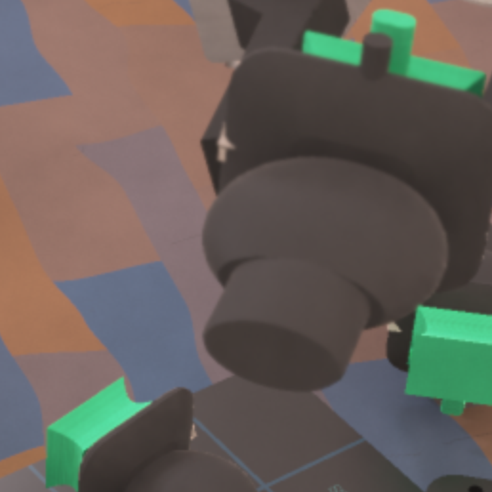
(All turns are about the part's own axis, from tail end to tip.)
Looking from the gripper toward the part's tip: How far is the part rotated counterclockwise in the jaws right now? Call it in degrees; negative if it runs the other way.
20
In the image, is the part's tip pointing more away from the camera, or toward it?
Toward
